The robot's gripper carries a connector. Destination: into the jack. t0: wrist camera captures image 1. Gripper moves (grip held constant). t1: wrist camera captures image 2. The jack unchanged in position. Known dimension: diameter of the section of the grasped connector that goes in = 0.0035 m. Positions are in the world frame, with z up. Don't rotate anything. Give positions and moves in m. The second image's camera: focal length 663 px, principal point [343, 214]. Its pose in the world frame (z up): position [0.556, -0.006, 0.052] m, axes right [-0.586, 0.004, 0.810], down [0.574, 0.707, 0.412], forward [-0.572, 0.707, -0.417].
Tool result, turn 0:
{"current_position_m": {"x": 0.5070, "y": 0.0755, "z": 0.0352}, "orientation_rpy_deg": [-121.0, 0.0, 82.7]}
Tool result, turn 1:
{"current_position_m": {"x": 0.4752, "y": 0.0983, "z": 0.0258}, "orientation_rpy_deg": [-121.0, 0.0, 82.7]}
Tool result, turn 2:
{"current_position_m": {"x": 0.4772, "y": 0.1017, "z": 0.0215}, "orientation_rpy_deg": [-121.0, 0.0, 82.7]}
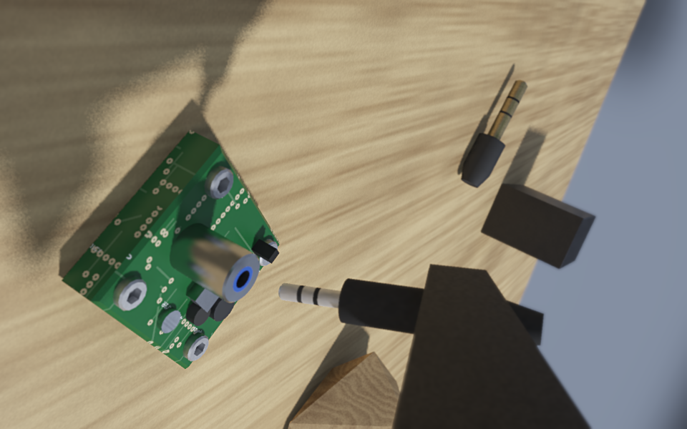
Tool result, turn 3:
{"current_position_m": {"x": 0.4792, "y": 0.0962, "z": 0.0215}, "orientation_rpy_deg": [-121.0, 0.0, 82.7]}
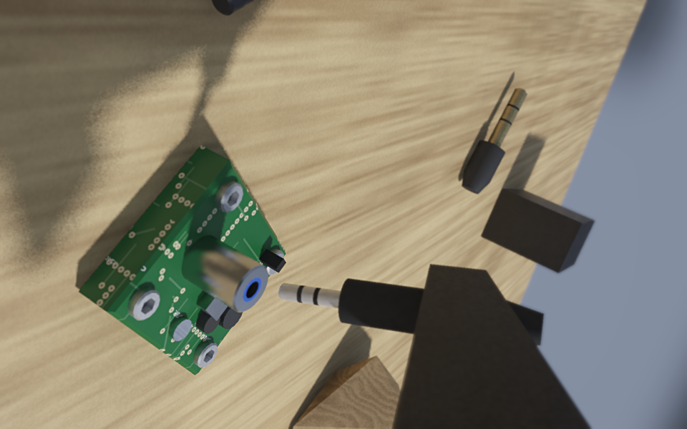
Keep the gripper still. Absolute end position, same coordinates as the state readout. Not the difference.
{"x": 0.4792, "y": 0.0962, "z": 0.0215}
